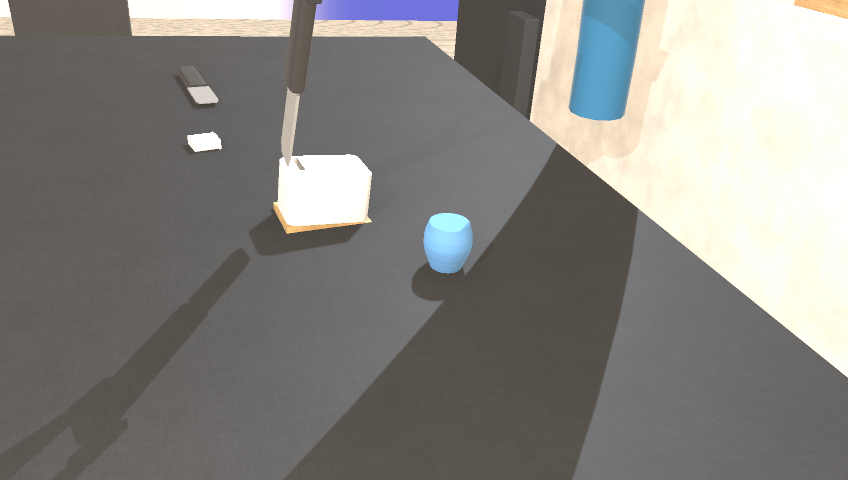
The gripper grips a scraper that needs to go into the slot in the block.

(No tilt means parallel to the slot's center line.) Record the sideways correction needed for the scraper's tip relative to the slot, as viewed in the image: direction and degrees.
Right, 4°
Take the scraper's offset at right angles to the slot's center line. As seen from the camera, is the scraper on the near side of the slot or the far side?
near
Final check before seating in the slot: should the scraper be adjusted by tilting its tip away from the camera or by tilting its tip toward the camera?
It should be adjusted by tilting its tip 12° toward the camera.
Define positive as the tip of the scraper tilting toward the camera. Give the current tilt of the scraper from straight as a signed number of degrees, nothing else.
-12
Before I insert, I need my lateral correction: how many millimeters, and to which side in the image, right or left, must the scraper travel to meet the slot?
10 mm, right
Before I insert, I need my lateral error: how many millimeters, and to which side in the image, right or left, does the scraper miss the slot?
10 mm, left
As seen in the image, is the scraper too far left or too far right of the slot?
Too far left
